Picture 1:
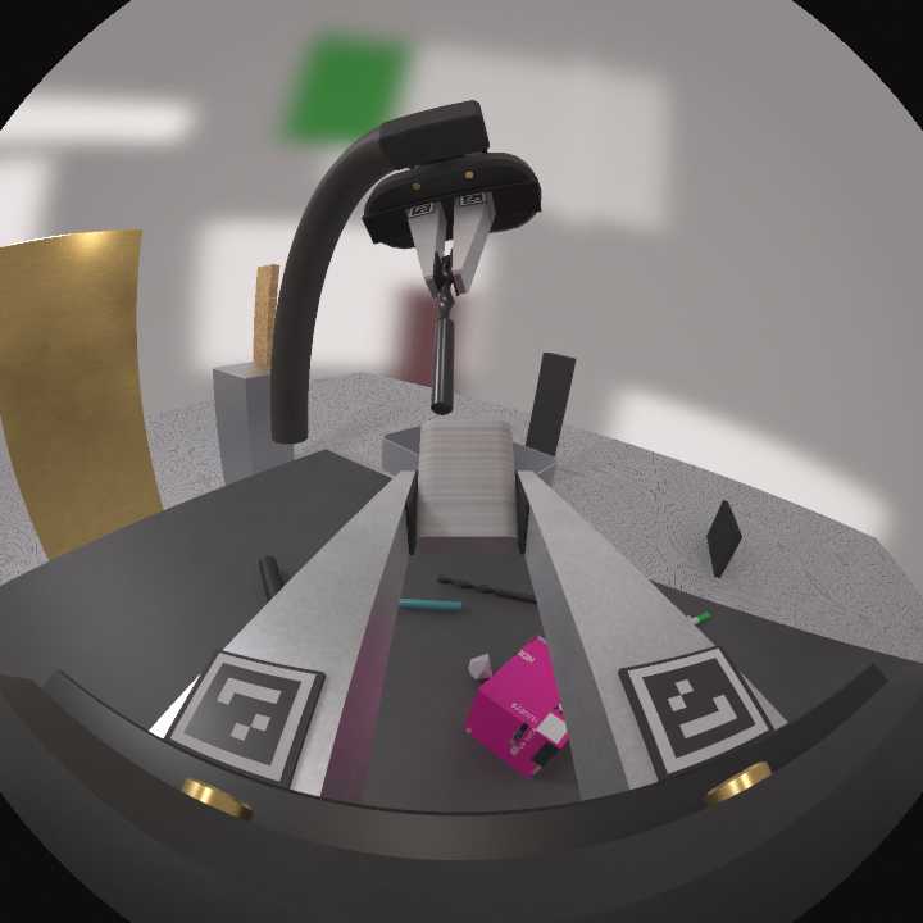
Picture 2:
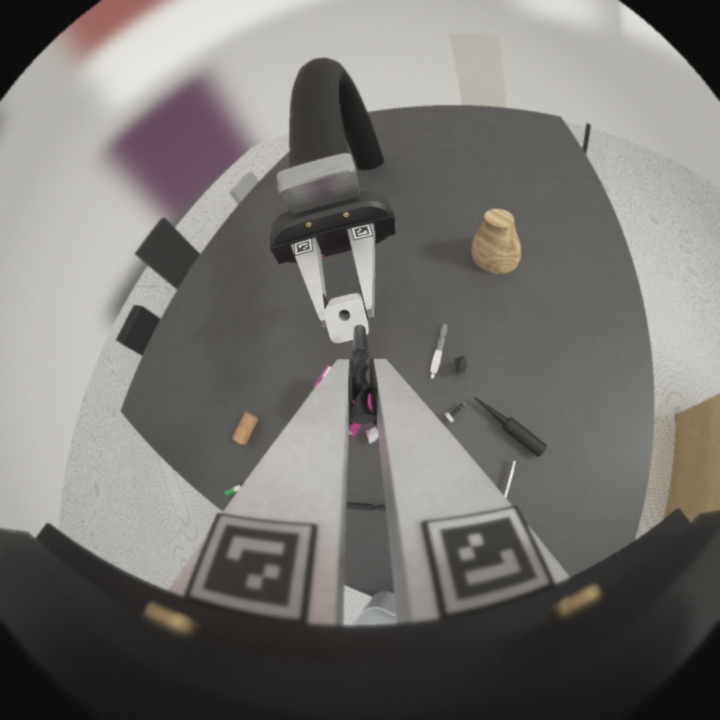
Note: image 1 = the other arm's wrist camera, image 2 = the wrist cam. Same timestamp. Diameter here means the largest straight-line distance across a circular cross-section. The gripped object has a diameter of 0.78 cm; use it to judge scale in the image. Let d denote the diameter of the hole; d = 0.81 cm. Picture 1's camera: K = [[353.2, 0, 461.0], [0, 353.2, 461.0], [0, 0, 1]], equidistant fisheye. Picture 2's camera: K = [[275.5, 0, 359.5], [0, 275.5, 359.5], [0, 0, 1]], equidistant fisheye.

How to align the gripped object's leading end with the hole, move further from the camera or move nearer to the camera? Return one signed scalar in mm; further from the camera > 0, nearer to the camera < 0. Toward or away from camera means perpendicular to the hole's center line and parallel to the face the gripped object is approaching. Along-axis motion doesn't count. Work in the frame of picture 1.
-9

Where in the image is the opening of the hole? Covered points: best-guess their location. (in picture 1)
[466, 433]

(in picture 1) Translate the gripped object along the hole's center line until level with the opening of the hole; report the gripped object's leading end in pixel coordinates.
[440, 446]

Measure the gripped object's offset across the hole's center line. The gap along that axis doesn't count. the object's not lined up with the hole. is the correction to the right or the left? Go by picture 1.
to the right

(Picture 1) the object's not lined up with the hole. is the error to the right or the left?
to the left

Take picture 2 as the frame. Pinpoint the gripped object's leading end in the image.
[359, 330]

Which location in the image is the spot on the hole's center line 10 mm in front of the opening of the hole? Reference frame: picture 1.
[466, 406]

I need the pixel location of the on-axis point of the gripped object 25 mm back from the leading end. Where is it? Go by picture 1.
[444, 356]

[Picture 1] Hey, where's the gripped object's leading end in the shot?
[442, 410]

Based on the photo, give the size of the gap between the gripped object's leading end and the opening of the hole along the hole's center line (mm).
14

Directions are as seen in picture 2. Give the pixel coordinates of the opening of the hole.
[344, 315]

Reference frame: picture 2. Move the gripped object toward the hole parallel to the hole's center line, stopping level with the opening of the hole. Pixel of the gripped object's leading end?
[359, 324]

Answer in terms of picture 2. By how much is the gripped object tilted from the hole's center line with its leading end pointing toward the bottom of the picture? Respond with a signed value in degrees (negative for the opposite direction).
0.0
